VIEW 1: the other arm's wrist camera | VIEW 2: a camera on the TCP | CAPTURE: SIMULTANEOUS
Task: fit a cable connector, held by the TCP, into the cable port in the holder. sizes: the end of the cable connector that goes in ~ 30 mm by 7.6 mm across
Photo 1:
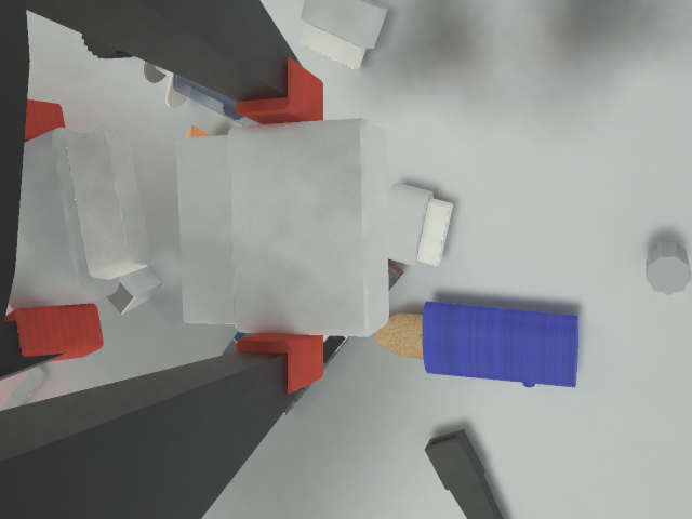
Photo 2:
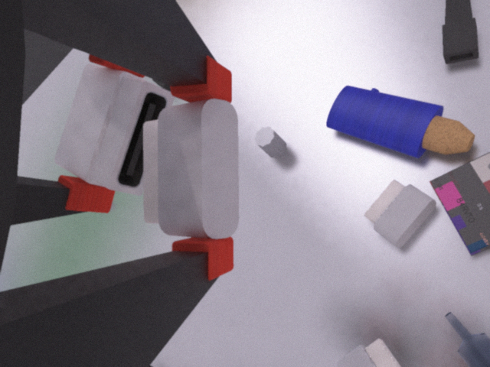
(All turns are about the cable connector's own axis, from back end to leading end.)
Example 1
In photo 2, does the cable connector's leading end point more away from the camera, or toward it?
Away
